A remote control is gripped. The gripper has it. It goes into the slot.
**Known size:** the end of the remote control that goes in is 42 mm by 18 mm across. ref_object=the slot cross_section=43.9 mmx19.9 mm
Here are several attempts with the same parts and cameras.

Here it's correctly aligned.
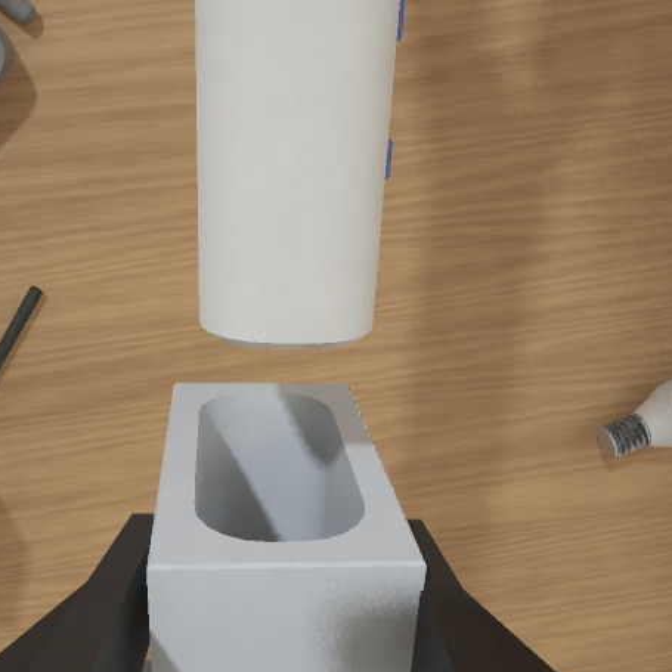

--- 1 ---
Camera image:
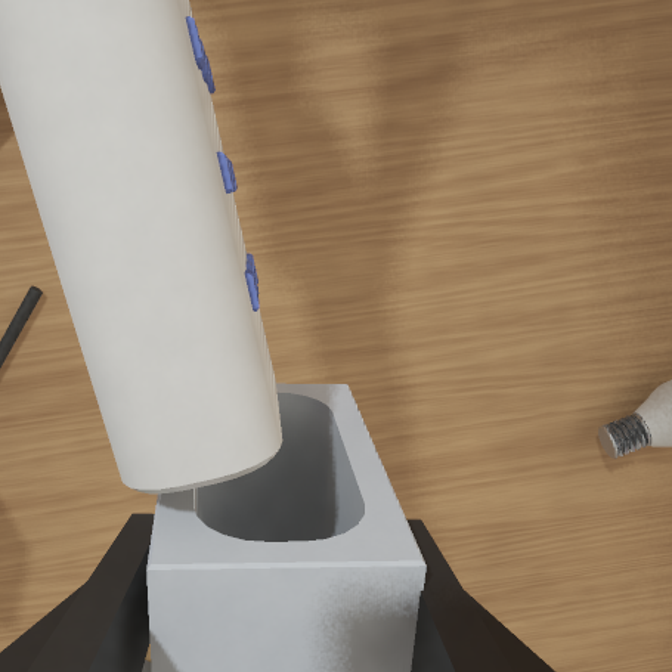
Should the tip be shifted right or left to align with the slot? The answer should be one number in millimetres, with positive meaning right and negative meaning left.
8.0

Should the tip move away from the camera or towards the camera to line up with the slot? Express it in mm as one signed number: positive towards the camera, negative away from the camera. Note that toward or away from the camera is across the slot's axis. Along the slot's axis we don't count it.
-2.2

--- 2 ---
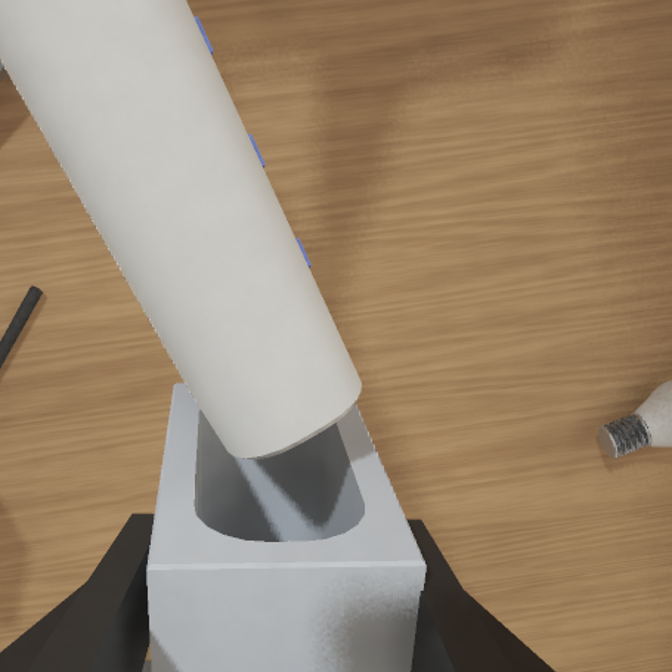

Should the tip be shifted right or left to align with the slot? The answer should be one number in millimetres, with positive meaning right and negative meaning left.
0.9

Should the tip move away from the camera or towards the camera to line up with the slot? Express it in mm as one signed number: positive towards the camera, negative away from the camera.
6.3

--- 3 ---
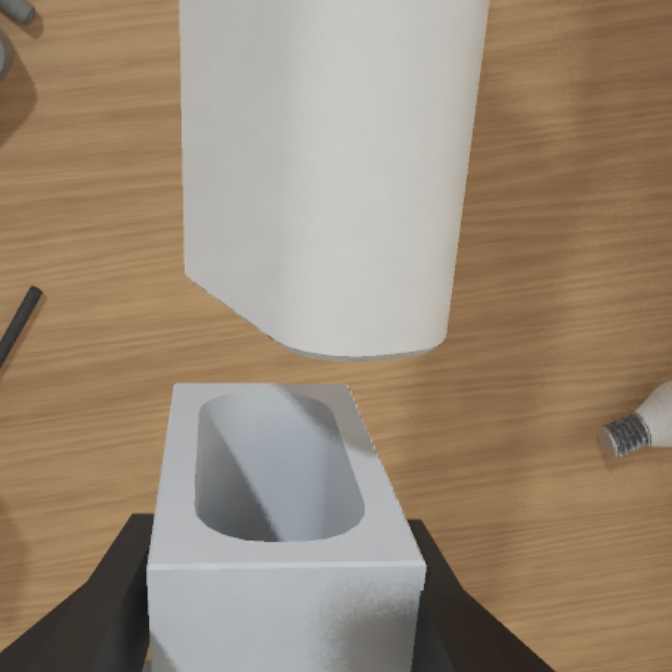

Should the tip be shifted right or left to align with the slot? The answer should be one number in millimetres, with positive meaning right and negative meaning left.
-2.6

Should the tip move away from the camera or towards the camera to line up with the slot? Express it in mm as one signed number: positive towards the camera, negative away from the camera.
-4.6

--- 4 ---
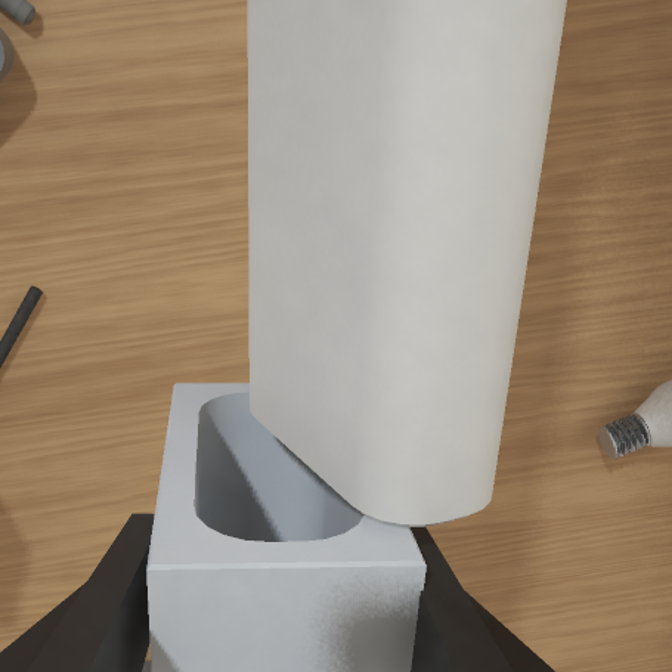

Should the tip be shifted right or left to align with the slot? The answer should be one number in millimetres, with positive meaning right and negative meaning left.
-11.2

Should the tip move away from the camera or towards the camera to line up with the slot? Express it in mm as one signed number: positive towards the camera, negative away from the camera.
1.6

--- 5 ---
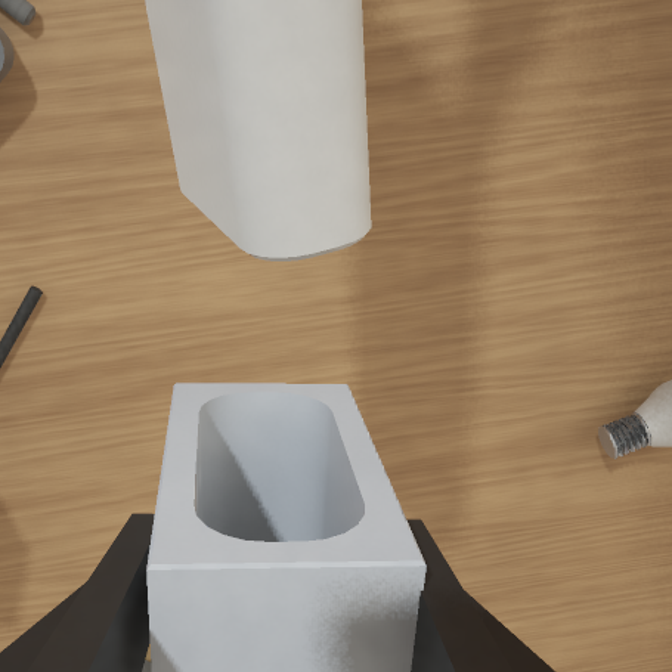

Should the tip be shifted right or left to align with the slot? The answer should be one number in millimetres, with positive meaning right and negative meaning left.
1.5

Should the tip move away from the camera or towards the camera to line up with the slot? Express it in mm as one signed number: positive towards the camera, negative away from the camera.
24.3

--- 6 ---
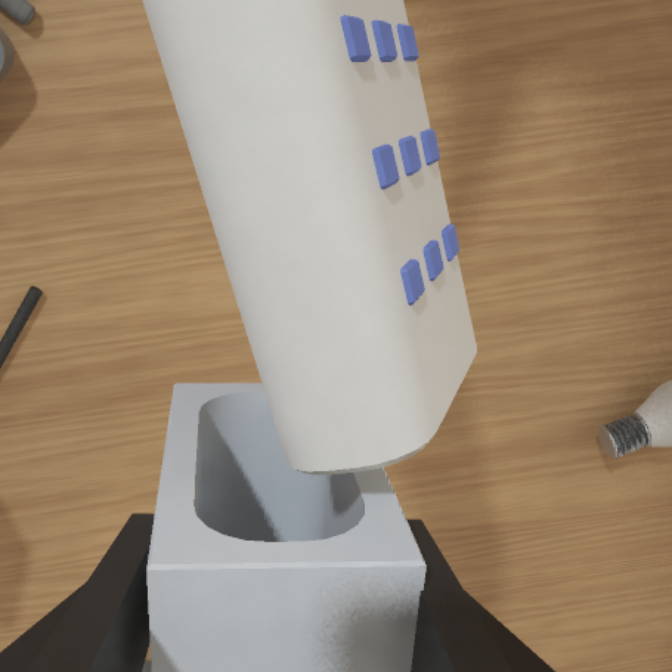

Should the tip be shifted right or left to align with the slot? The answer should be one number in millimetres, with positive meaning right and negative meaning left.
-15.3

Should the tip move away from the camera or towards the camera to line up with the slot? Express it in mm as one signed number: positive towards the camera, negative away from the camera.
2.7
